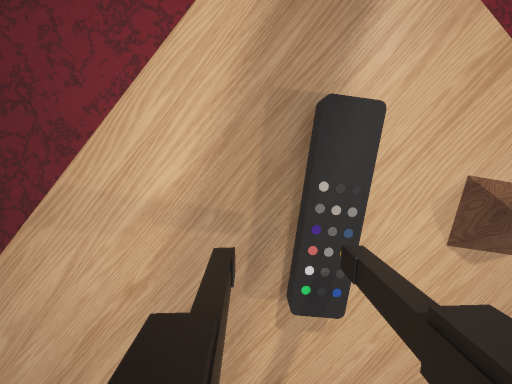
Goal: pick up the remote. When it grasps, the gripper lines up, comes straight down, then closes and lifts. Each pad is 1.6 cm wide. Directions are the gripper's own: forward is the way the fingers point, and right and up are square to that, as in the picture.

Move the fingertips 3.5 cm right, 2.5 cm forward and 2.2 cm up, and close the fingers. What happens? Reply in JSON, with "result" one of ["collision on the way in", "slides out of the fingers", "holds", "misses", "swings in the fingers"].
{"result": "holds"}

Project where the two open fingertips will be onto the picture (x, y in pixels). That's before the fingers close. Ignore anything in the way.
[283, 215] and [374, 214]

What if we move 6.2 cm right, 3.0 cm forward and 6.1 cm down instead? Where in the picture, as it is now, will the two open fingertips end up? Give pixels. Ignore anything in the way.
[313, 310] and [394, 308]

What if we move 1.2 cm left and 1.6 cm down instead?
[216, 281] and [321, 279]

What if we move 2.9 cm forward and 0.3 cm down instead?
[237, 245] and [325, 243]

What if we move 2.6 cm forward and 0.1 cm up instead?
[237, 242] and [327, 240]

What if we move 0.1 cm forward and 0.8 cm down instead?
[236, 270] and [340, 267]

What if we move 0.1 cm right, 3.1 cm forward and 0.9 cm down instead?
[238, 250] and [325, 249]

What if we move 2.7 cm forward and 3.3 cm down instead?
[237, 282] and [324, 280]
